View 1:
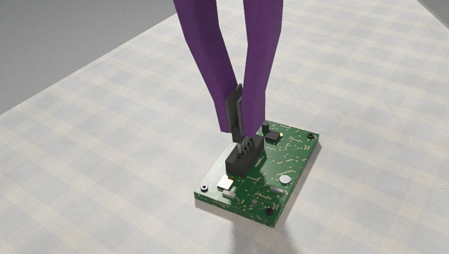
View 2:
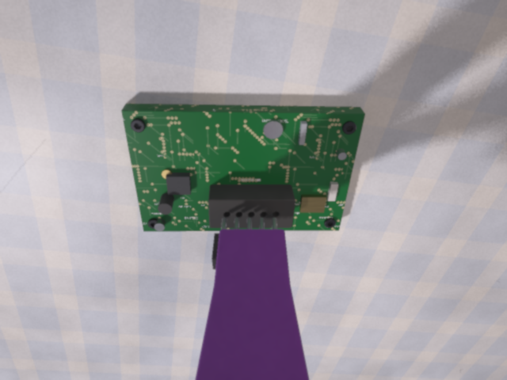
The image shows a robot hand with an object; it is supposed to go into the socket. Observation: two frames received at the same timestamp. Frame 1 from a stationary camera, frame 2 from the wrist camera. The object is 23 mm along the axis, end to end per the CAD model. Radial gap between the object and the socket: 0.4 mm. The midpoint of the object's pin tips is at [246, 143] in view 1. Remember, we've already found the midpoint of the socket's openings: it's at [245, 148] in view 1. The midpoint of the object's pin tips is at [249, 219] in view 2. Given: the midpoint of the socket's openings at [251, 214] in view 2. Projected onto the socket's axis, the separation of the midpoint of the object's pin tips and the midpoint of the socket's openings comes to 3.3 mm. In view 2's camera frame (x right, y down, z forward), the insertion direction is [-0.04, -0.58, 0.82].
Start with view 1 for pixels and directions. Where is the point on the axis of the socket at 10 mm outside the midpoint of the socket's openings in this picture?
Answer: [244, 137]
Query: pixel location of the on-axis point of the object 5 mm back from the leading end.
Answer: [245, 138]
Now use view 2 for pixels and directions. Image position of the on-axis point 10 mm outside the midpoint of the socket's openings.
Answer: [252, 230]
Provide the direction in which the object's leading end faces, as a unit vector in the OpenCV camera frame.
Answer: [0.00, -0.65, 0.76]
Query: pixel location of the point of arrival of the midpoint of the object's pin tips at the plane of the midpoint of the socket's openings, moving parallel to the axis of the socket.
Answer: [249, 214]
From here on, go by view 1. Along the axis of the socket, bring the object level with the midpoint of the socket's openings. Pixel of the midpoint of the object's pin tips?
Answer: [246, 147]
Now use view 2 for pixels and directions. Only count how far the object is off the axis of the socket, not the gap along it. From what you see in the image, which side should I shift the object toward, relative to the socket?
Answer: The right
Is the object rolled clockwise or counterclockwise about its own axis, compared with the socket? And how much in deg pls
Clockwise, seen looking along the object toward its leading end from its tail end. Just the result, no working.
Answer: 2.0° counterclockwise
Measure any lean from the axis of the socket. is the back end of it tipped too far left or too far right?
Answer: left
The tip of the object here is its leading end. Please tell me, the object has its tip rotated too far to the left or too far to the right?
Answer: Too far to the right.
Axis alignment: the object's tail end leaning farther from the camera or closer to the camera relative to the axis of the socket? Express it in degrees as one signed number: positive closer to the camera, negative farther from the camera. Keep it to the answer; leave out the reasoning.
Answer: -5.0
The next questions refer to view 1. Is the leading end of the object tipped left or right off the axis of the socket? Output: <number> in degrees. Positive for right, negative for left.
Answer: 3.6
